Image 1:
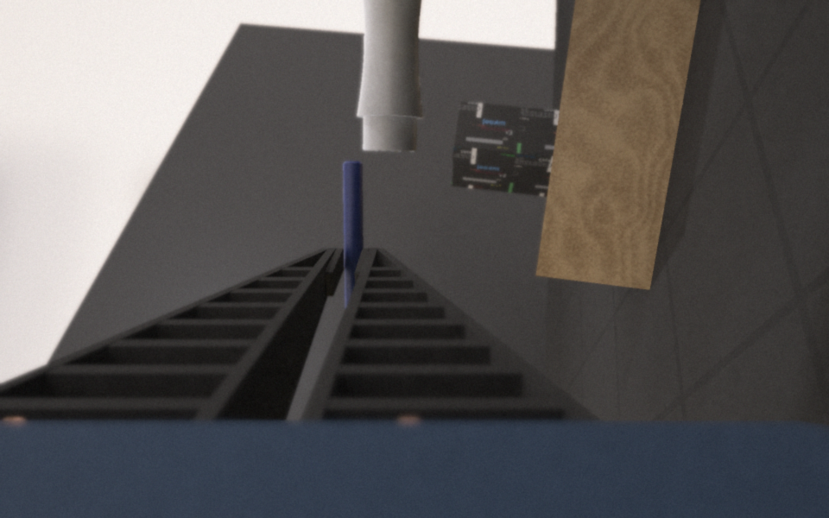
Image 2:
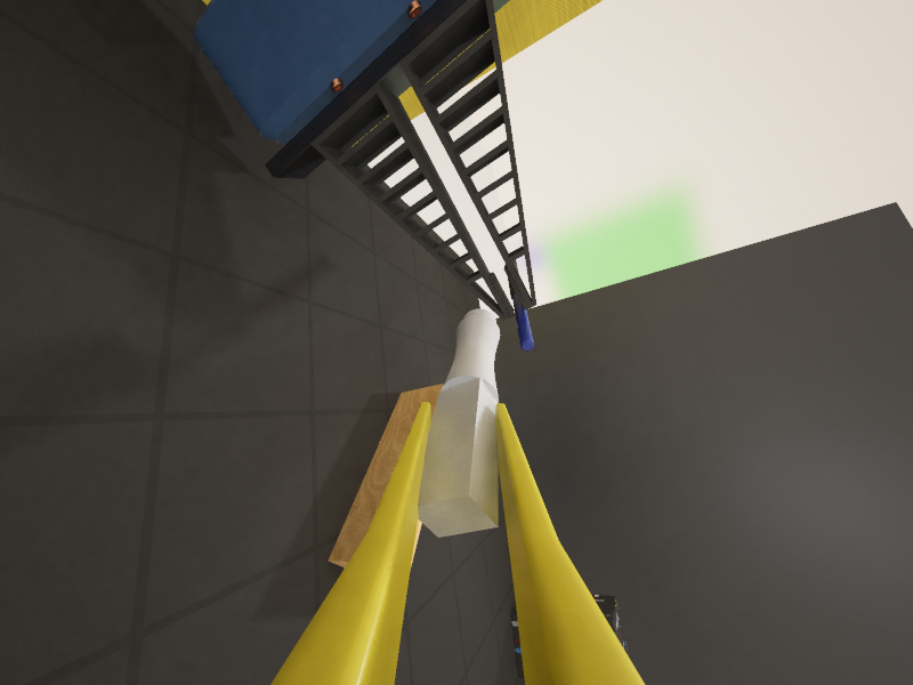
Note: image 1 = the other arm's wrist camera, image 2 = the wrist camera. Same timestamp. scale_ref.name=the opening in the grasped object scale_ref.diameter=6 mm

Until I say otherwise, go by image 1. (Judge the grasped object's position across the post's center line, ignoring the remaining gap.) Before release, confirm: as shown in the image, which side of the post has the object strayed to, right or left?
Right
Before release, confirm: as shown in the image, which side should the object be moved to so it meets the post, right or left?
Left
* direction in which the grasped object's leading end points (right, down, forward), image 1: [-0.02, 0.98, 0.19]
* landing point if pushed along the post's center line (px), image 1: x=389, y=155
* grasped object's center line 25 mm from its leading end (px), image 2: x=474, y=360
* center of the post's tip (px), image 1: x=352, y=161
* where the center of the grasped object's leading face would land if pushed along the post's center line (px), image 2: x=479, y=322
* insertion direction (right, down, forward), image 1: [0.00, 0.99, 0.10]
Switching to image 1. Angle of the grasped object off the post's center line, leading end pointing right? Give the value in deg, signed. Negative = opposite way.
-1.0
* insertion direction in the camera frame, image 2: [0.06, -0.59, 0.81]
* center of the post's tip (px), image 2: x=527, y=346
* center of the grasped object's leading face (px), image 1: x=389, y=151
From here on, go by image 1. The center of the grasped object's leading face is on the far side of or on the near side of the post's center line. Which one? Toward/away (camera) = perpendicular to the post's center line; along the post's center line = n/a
near side
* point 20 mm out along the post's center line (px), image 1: x=351, y=89
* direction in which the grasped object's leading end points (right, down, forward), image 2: [0.13, -0.54, 0.83]
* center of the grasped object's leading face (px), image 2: x=479, y=323
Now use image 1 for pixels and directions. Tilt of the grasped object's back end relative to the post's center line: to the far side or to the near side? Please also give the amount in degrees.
5.0° to the near side
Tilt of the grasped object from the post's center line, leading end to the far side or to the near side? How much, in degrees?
5.0° to the far side
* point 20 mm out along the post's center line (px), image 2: x=534, y=379
